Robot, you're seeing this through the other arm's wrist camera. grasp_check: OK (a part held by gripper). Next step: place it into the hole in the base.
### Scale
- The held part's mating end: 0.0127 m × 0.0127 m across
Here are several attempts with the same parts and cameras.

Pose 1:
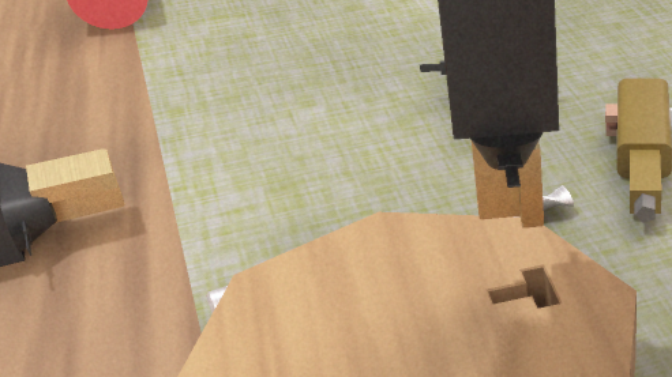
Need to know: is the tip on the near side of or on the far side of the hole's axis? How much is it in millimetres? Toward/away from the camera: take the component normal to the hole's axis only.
far side, 6.4 mm

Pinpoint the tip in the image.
(509, 211)

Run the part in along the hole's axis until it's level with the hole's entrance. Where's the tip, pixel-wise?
(514, 271)

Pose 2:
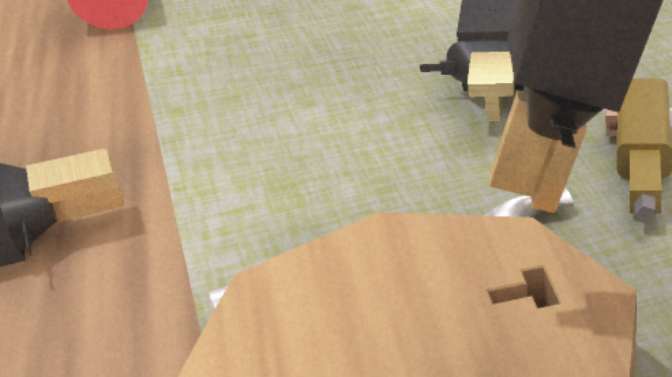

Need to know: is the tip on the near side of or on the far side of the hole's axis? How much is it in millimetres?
near side, 1.6 mm

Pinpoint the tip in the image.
(520, 189)

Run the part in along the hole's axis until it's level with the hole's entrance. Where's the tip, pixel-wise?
(528, 294)
